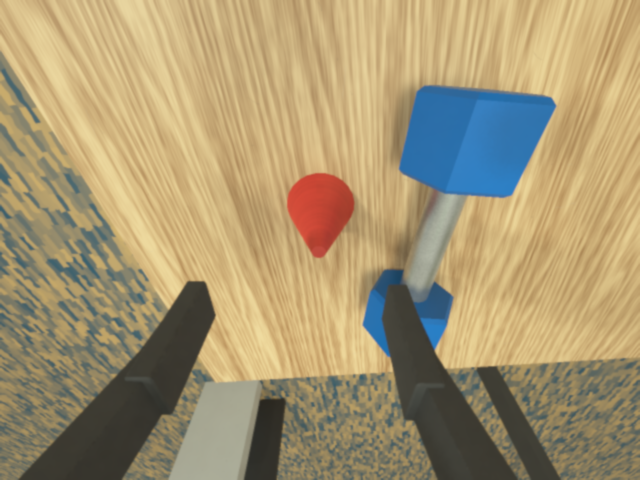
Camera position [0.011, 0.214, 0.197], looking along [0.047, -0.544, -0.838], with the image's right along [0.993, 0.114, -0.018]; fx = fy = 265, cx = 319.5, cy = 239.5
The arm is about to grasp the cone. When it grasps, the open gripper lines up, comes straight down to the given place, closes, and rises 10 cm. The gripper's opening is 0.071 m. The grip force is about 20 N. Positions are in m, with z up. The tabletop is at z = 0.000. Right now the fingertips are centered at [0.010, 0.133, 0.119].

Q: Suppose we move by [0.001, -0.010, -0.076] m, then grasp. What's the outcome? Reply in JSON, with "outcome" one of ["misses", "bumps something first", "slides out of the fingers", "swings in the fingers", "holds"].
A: {"outcome": "holds"}

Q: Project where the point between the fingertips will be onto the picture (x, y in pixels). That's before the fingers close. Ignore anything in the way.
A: [308, 228]
